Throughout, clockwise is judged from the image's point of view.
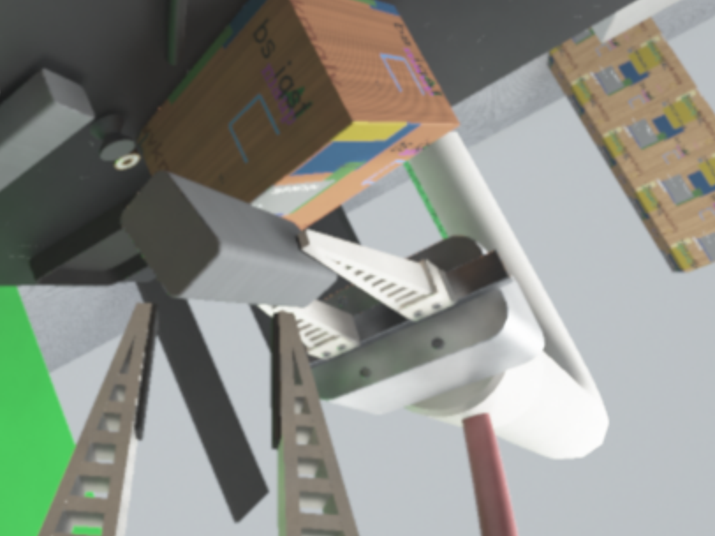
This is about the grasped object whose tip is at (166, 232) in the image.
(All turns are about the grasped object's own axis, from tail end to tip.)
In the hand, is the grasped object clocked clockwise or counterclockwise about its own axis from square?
Counterclockwise
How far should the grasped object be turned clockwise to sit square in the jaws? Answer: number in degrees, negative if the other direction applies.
16
